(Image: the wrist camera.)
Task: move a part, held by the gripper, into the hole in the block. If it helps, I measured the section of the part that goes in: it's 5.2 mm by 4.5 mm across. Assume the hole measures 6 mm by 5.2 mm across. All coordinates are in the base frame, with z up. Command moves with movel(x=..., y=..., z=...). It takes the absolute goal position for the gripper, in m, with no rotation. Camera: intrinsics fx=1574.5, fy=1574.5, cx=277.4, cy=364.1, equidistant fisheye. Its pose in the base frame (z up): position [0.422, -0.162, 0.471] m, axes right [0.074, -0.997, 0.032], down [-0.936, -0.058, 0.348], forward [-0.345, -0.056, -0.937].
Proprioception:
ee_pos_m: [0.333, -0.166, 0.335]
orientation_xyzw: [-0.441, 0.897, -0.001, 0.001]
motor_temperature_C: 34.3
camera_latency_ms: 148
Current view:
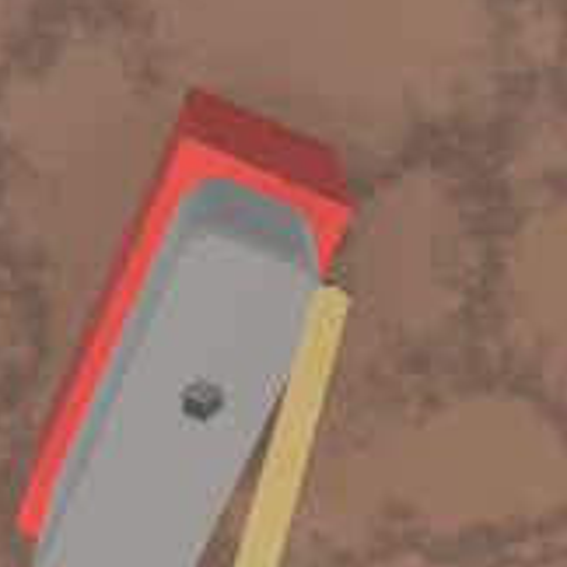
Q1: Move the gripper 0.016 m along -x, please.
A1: movel(x=0.317, y=-0.166, z=0.335)
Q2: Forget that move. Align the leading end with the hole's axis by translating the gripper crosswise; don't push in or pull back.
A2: movel(x=0.315, y=-0.151, z=0.335)
